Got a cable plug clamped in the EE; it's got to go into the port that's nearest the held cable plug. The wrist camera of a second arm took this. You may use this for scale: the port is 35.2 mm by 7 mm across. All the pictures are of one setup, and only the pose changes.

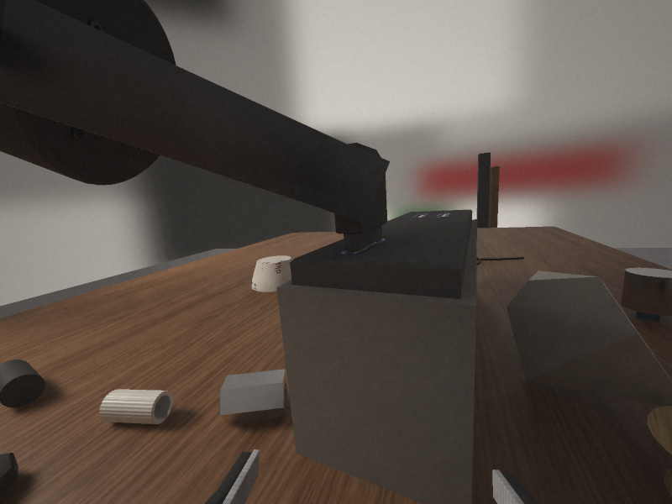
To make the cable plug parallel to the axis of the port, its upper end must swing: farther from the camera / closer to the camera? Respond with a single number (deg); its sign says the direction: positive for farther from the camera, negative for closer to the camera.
0
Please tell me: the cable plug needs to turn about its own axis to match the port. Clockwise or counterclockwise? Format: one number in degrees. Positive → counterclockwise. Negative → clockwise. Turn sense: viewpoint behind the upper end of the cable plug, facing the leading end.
0
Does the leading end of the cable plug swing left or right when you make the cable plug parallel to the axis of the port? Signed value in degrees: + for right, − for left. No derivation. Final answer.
0
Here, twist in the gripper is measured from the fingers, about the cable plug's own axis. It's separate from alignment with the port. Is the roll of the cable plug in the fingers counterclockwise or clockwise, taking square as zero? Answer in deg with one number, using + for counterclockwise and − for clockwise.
-22
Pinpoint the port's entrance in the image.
(365, 245)
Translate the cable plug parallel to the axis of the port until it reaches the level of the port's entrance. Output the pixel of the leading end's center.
(365, 245)

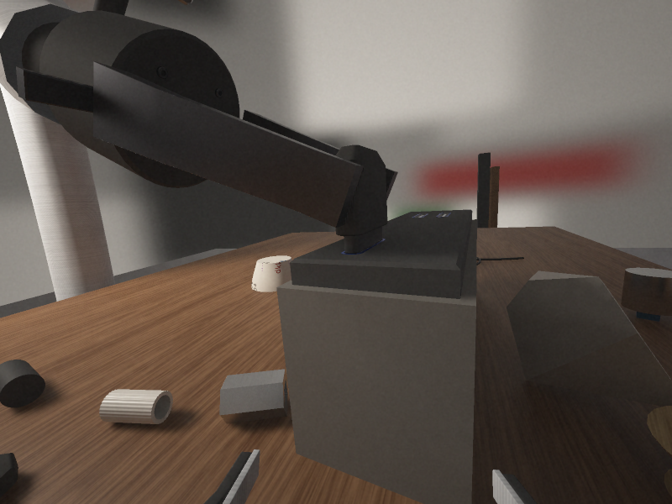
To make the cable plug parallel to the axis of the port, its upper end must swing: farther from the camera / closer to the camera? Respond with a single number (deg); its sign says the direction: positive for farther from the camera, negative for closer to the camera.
0
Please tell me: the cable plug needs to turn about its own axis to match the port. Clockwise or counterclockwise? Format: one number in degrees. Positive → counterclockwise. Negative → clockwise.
0
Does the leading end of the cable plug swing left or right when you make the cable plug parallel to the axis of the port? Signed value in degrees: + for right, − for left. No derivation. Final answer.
0
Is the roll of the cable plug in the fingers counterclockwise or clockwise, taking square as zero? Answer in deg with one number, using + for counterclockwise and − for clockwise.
0
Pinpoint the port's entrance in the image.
(365, 245)
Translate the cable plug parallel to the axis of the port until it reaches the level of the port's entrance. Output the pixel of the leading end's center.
(365, 245)

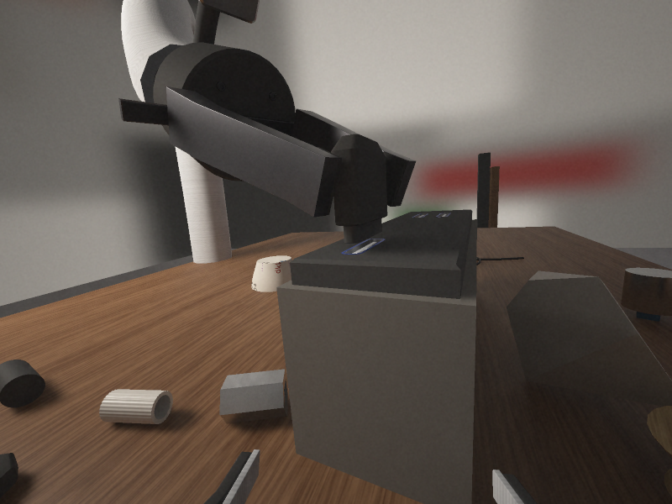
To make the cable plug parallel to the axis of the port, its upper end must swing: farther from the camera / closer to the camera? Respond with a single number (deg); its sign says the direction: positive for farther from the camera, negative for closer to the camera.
0
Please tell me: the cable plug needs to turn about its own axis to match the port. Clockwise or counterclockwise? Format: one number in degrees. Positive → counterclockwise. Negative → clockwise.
0
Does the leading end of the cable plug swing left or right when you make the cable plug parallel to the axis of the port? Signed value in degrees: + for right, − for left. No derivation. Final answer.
0
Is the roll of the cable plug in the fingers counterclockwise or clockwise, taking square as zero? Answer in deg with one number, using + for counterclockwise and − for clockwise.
22
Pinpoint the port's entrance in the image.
(365, 245)
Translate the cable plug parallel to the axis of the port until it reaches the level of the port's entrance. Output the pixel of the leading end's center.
(365, 245)

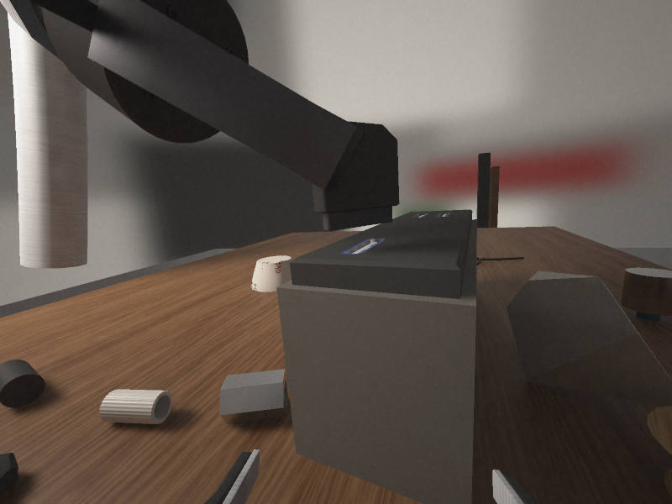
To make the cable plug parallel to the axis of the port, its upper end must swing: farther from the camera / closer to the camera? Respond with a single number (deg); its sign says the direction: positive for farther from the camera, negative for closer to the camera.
0
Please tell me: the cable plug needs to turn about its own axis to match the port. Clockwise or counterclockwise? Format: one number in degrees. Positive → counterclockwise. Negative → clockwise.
31
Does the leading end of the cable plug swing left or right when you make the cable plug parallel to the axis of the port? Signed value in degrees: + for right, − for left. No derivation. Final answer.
0
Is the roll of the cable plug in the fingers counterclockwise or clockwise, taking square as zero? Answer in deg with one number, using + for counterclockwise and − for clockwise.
-32
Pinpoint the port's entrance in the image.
(365, 245)
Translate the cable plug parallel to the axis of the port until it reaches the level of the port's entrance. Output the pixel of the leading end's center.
(361, 247)
